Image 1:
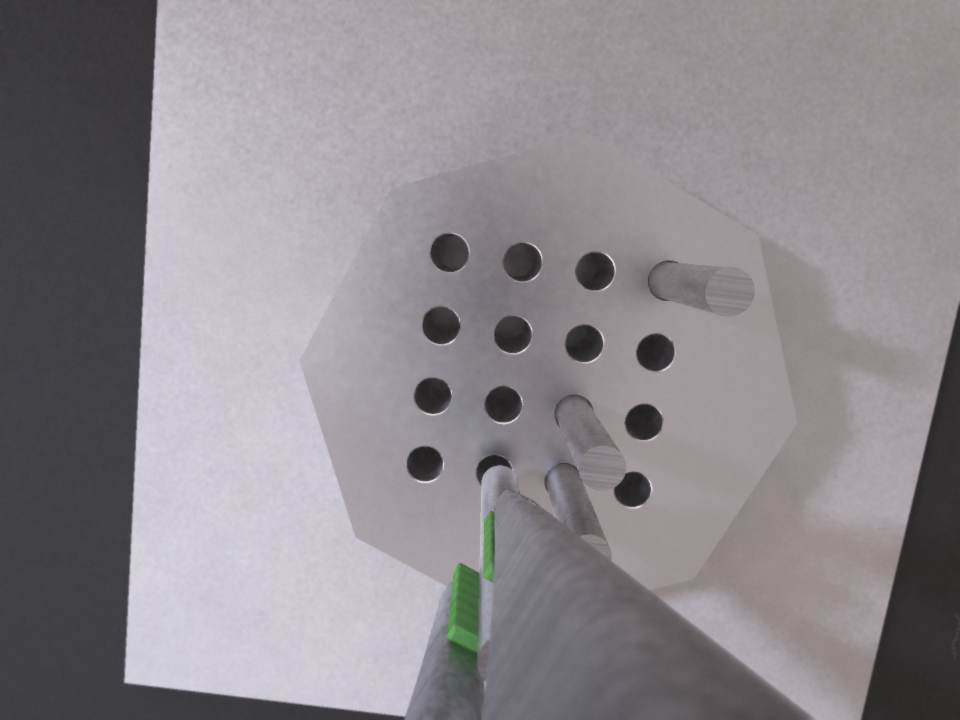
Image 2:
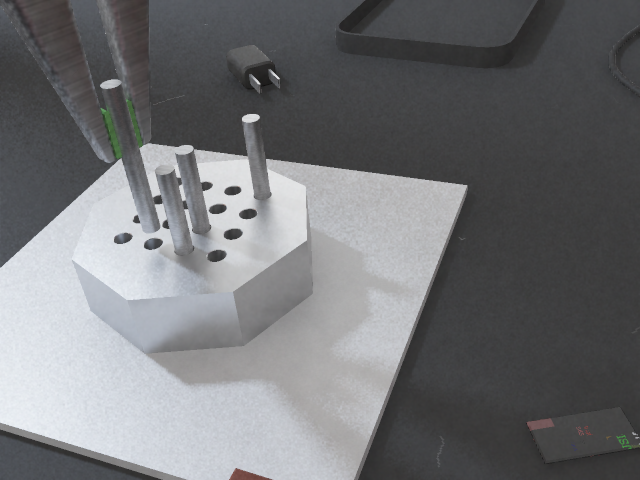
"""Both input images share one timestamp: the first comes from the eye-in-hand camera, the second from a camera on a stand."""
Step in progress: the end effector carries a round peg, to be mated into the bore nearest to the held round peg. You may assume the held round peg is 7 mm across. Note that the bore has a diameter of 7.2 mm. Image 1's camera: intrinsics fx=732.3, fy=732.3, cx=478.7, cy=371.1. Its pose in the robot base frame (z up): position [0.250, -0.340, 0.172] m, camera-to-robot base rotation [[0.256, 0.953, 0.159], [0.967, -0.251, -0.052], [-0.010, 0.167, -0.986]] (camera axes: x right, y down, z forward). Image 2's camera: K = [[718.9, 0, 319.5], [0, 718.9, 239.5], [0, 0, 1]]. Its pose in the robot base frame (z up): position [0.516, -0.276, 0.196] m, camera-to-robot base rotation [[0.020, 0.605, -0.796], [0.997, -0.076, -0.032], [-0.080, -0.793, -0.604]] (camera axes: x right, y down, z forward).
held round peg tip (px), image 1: [499, 483]
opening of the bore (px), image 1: [494, 473]
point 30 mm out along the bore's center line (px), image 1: [496, 530]
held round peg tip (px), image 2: [151, 227]
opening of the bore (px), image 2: [153, 243]
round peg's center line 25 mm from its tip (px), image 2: [135, 172]
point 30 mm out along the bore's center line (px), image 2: [134, 178]
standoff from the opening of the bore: 7 mm
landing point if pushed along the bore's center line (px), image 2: [155, 243]
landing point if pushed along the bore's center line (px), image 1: [499, 471]

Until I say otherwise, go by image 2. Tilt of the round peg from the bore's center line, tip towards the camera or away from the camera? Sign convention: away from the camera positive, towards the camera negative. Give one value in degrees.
0

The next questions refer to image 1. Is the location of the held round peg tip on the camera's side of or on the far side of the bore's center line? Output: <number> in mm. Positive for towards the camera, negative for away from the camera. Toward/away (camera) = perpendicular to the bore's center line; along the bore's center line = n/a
0
